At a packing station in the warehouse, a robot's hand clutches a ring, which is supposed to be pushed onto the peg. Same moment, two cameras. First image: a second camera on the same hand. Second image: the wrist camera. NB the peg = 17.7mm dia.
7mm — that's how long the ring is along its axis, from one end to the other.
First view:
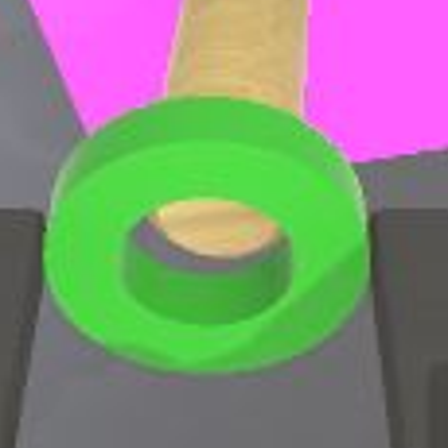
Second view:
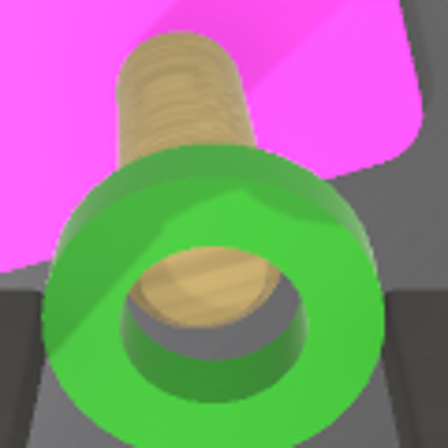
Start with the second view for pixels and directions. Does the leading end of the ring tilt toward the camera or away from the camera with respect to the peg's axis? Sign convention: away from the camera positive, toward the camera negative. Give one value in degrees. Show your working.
Leading end at (213, 287)
10 mm back along its center line: (213, 344)
If it were straight, that would be at (221, 344)
The difference has a component of 1.5 px toward the camera
At about 8.38 px/mm, that's 1.5 / 8.38 = 0.2 mm
Its tail end leans asin(0.2 / 10) = 1° that way, so its leading end points away from the camera
Answer: 1
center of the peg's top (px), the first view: (217, 212)
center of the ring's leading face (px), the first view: (208, 215)
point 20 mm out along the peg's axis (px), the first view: (198, 356)
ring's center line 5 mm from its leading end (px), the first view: (207, 248)
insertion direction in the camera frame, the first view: [0.08, -0.51, 0.86]
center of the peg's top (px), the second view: (203, 271)
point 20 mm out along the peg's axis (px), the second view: (220, 392)
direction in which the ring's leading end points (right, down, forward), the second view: [0.00, -0.40, 0.91]
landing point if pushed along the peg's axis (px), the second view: (212, 278)
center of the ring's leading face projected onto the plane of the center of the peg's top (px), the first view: (209, 205)
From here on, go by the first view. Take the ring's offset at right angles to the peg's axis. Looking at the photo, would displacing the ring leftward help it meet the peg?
No
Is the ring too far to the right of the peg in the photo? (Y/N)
N
